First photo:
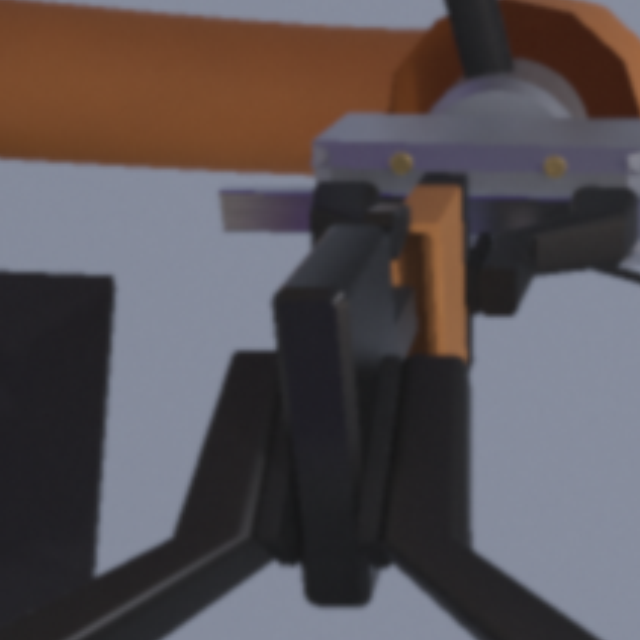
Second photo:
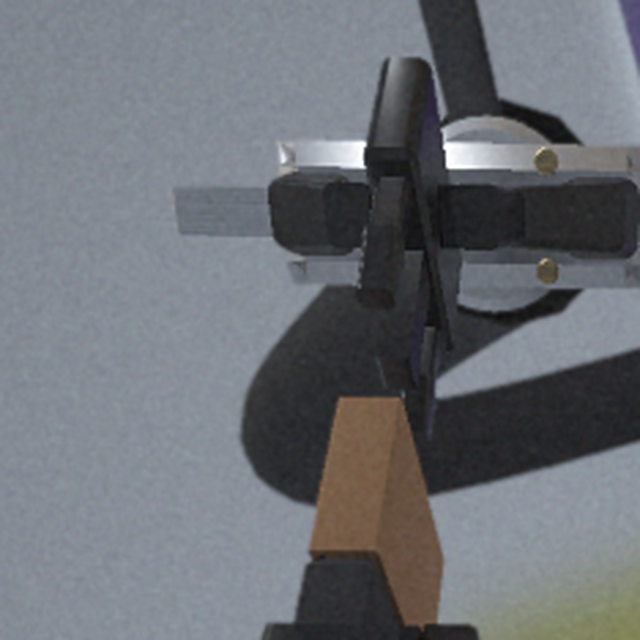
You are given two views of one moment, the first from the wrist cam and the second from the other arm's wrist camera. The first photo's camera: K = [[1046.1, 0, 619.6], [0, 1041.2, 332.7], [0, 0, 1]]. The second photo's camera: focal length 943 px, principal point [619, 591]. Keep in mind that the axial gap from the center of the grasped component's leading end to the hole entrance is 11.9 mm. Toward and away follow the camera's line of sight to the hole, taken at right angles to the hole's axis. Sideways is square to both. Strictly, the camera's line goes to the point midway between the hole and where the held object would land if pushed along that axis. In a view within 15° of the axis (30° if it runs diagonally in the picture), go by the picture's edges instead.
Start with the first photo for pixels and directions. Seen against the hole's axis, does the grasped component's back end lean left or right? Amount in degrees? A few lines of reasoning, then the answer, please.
Leading end at [400, 306]
30 mm back along its center line: [354, 398]
If it were straight, that would be at [350, 398]
The difference has a component of 3.6 px right
At about 8.75 px/mm, that's 3.6 / 8.75 = 0.4 mm
Its back end leans asin(0.4 / 30) = 1° that way, so its leading end points left
Answer: 1 deg right
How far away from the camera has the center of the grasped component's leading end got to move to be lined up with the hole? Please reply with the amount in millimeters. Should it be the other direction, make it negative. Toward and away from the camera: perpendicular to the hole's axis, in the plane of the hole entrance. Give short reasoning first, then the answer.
The first photo: leading end at [400, 306], hole at [419, 337]
The second photo: leading end at [396, 375], hole at [398, 487]
Let g be the gap along the axis, d the offset away from the first photo's camera, and s the offset to the right in the first photo
s ≈ -4.5 mm
In the first photo it looks -3.0 mm out along the axis: 0.42 g + 0.91 d + 0.03 s = -3.0
In the second photo it looks 15.2 mm out along the axis: 0.81 g - 0.44 d - 0.4 s = 15.2
Solving: g = 11.9 mm, d = -8.6 mm
Answer: 8.6
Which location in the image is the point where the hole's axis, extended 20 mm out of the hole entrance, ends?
[393, 392]
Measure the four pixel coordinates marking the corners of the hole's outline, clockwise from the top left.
[395, 231], [431, 232], [440, 436], [407, 435]
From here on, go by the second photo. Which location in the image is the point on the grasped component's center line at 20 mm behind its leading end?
[410, 276]
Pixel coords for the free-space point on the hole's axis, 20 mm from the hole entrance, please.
[414, 381]
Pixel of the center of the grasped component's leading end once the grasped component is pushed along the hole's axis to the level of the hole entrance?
[385, 442]
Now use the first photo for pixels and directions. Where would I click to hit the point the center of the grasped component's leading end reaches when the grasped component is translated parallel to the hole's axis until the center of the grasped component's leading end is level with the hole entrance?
[415, 279]
